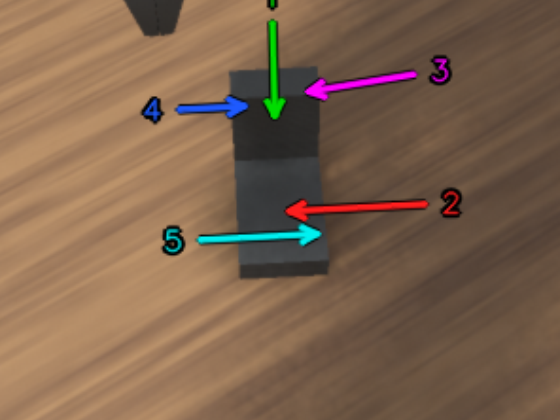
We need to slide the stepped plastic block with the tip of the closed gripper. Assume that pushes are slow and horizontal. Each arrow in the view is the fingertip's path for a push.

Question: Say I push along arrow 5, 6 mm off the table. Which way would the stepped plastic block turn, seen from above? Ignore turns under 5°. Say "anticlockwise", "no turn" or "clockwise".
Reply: anticlockwise
